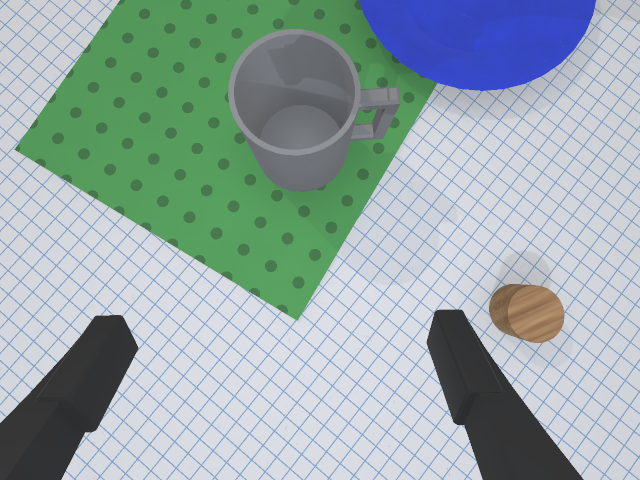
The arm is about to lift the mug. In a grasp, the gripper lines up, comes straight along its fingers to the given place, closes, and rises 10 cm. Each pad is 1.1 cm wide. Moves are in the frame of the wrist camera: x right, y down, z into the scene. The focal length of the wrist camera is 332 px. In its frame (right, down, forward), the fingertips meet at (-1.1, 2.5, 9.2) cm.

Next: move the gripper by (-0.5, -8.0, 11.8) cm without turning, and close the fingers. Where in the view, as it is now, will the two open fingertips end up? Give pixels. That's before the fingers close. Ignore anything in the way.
(230, 153) and (360, 152)

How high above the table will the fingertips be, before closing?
8.1 cm

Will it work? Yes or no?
No

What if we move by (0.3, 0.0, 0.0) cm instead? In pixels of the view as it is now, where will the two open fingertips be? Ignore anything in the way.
(142, 331) and (439, 326)

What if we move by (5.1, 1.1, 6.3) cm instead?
(317, 318) and (493, 315)
